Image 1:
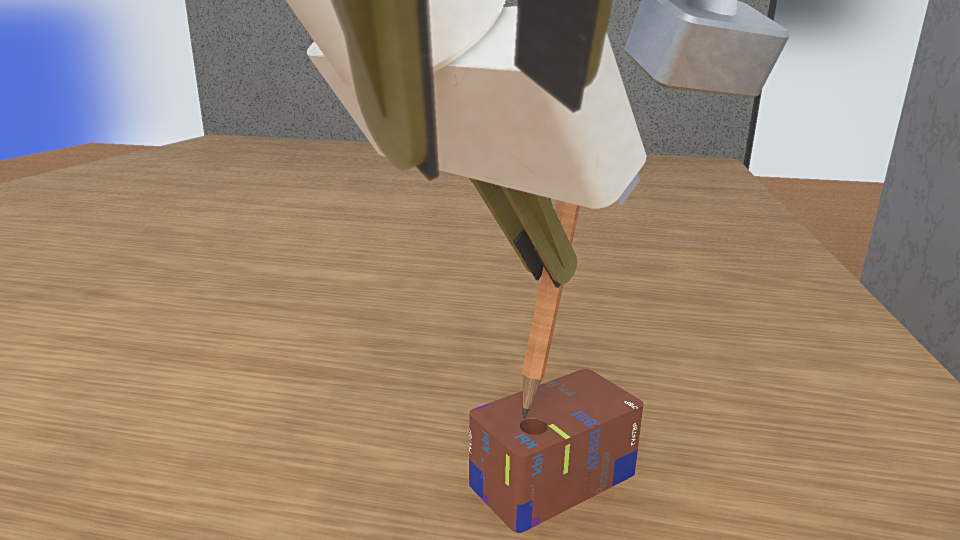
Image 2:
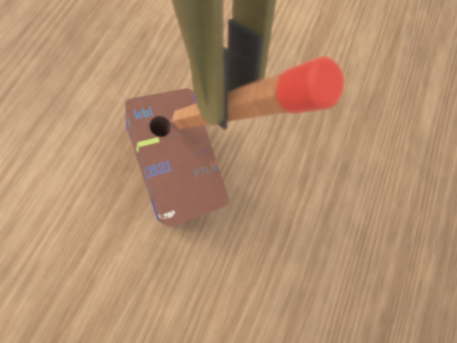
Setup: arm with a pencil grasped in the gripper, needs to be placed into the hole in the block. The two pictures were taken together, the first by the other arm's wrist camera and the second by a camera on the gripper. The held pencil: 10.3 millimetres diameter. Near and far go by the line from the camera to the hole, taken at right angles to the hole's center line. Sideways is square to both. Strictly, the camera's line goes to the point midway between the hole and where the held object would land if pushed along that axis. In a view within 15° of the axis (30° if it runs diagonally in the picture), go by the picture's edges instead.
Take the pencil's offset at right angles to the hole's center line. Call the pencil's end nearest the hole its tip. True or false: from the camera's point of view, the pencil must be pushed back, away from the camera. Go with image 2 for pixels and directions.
False
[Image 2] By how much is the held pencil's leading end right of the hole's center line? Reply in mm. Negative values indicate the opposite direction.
+3.7
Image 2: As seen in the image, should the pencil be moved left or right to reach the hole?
Left
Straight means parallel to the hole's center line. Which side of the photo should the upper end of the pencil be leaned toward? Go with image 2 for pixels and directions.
The left.
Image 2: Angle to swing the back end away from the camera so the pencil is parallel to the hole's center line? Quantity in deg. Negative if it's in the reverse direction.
+9
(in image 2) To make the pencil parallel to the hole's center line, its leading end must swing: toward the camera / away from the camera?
toward
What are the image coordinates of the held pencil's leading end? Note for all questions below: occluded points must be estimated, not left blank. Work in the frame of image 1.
[523, 418]
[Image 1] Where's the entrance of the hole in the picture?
[533, 426]
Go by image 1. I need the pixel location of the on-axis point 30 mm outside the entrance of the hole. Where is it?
[536, 366]
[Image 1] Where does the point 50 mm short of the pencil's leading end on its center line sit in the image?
[545, 312]
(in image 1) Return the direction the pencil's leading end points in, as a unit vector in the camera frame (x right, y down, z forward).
[-0.18, 0.97, 0.16]
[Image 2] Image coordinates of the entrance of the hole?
[160, 126]
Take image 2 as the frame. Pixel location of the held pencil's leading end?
[170, 122]
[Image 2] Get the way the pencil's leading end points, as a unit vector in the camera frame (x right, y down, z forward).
[-0.47, -0.11, 0.87]
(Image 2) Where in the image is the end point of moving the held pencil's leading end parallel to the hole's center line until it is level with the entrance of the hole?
[169, 122]
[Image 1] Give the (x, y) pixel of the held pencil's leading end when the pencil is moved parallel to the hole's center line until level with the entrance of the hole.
[523, 420]
